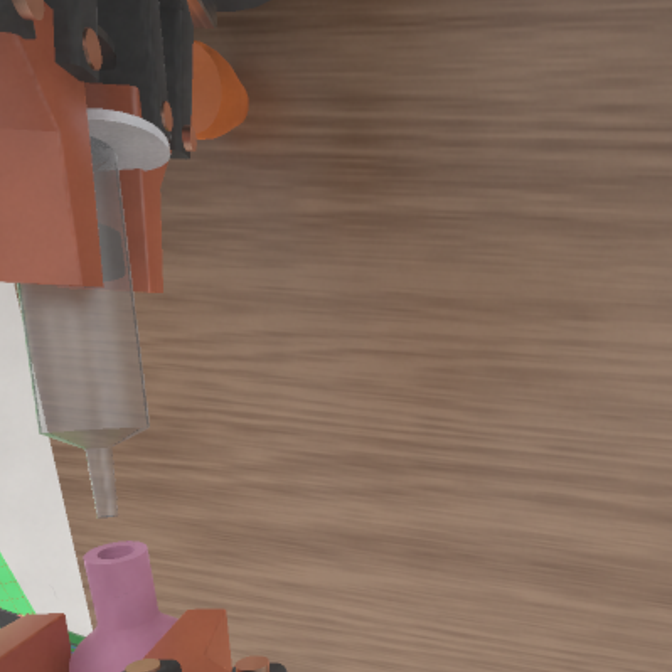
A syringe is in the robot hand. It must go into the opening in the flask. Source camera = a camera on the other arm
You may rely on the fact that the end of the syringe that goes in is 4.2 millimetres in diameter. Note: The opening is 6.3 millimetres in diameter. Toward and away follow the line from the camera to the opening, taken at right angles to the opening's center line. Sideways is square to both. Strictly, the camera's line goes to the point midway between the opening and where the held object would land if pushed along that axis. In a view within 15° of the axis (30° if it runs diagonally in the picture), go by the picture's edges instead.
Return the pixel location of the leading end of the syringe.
(107, 516)

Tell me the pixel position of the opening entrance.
(115, 552)

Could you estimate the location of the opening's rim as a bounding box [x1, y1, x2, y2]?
[96, 545, 134, 559]

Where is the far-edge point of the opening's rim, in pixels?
(114, 546)

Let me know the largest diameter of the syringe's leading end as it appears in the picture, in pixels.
21

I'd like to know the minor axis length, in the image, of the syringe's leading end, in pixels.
2

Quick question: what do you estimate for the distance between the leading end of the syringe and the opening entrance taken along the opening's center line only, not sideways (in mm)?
7

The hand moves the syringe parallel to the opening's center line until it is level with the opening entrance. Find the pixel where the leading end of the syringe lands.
(115, 553)

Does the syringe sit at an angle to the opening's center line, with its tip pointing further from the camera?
no

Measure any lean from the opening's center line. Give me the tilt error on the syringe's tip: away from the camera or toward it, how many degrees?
Toward the camera, 12°

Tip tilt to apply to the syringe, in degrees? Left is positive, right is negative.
-3°

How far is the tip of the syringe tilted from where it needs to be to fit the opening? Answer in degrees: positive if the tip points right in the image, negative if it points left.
-3°

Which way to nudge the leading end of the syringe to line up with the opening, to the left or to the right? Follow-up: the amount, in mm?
0 mm

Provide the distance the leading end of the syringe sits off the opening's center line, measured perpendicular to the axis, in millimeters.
0
